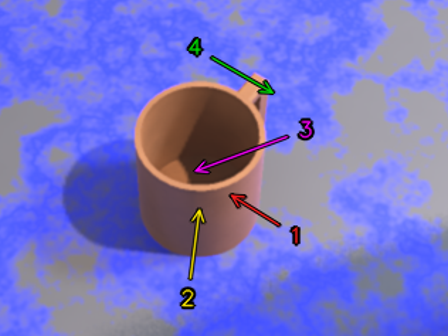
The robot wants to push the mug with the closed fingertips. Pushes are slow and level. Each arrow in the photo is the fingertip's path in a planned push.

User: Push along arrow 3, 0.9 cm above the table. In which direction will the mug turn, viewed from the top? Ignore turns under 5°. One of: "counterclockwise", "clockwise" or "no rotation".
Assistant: counterclockwise
